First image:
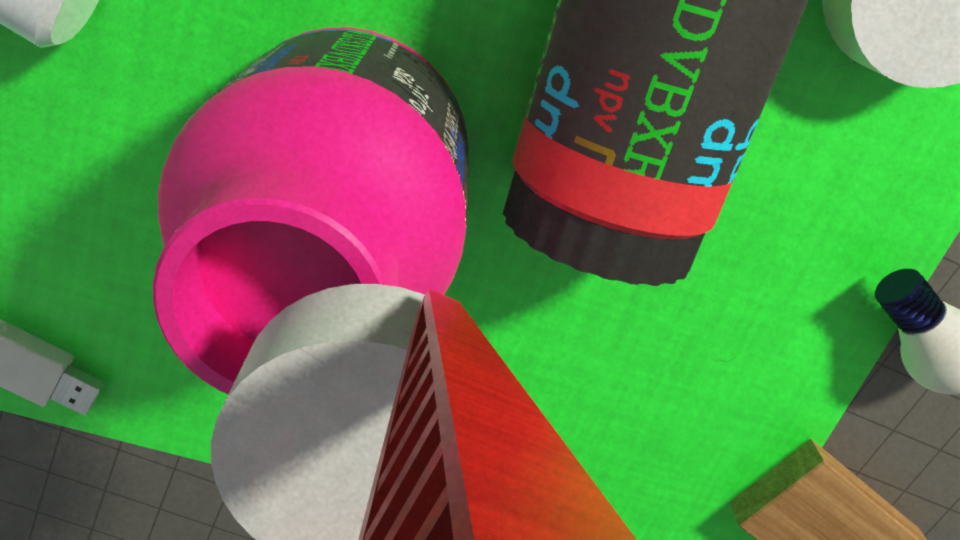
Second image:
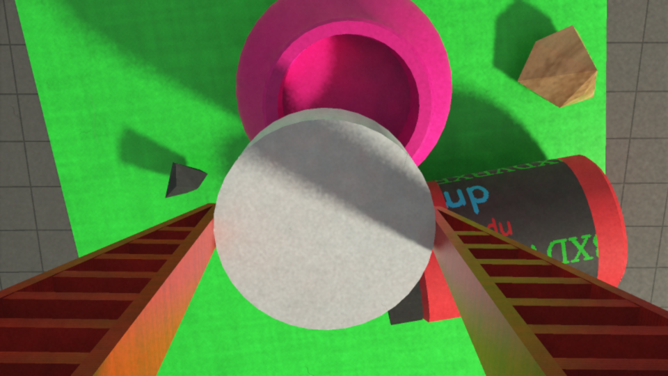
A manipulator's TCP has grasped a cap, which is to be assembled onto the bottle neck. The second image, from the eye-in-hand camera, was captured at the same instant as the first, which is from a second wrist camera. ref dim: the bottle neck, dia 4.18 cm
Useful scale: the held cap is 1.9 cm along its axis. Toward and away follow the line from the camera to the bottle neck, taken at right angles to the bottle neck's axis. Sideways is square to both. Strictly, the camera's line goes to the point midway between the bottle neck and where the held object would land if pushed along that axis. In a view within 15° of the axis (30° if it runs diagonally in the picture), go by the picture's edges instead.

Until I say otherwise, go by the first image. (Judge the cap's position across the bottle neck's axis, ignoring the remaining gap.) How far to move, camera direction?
7.6 mm toward the camera.
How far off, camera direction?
7.6 mm too far from the camera.
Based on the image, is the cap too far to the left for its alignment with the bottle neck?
No
